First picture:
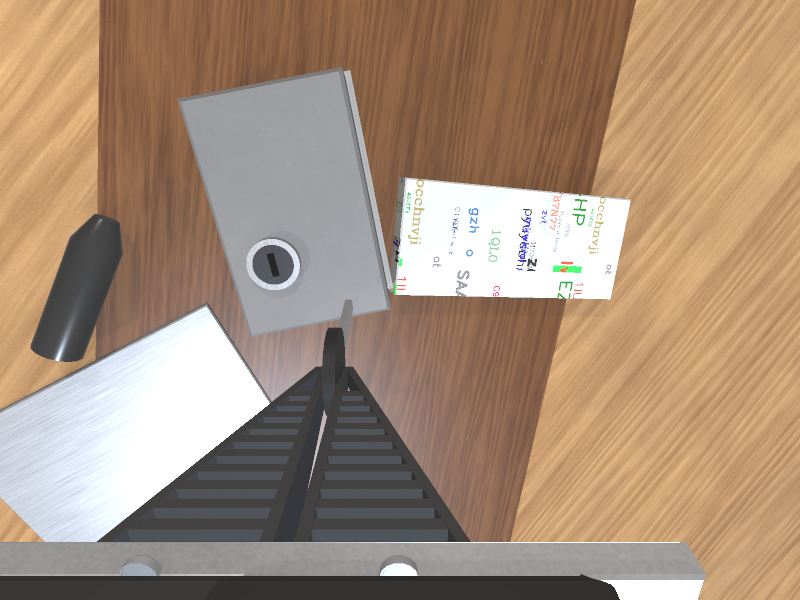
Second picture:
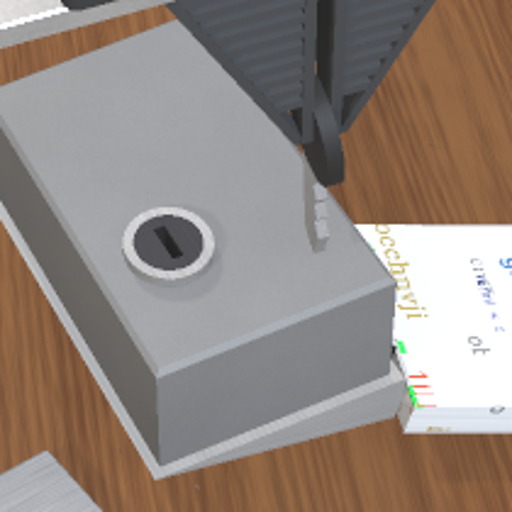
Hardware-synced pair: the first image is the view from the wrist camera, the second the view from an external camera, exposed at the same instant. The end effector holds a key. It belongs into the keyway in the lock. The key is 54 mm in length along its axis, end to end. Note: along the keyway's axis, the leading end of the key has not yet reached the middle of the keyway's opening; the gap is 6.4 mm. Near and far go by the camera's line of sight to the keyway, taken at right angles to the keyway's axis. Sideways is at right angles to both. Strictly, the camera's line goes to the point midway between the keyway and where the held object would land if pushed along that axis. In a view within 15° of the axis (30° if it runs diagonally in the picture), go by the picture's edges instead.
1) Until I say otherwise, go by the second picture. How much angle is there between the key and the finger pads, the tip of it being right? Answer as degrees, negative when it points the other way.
0

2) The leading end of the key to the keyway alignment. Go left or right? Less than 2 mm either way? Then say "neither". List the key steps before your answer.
Tip at (317,247), keyway at (168,242)
Gap along the axis ≈ 6.4 mm
Pushed straight in, it lands at (316,266)
Its miss has a component of 148.5 px right
Scale that way ≈ 5.16 px/mm
Offset = 148.5 / 5.16 = 28.8 mm
Answer: Left

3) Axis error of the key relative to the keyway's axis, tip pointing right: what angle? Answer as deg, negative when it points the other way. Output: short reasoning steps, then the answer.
Tip at (317,247)
30 mm back along its center line: (315,162)
If it were straight, that would be at (321,150)
The difference has a component of 6.5 px left
At about 5.58 px/mm, that's 6.5 / 5.58 = 1.2 mm
Its rear end leans asin(1.2 / 30) = 2° that way, so its tip points right
Answer: +2

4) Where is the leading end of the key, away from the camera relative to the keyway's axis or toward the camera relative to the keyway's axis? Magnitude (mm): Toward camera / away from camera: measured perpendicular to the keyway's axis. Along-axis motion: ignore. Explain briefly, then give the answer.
The second picture: tip at (317,247), keyway at (168,242)
The first picture: tip at (349,306), keyway at (273,264)
Let g be the gap along the axis, d the offset away from the second picture's camera, and s the offset to the right in the second picture
s ≈ 28.8 mm
In the second picture it looks -0.9 mm out along the axis: 0.6 g + 0.8 d - 0.04 s = -0.9
In the first picture it looks -2.6 mm out along the axis: 0.3 g - 0.9 d - 0.3 s = -2.6
Solving: g = 6.5 mm, d = -4.5 mm
Answer: Toward, 4.5 mm

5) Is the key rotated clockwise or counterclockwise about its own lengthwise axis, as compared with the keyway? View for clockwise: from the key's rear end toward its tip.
Clockwise

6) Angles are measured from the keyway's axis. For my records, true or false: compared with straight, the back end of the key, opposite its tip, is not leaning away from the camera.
True

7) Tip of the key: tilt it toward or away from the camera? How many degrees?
Toward, 5°
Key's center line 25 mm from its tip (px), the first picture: (341,340)
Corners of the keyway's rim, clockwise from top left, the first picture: (266,254), (273,252), (279,275), (272,277)
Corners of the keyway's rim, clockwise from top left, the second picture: (153,229), (164,225), (183,255), (172,259)
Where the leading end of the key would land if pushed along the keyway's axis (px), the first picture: (350,300)
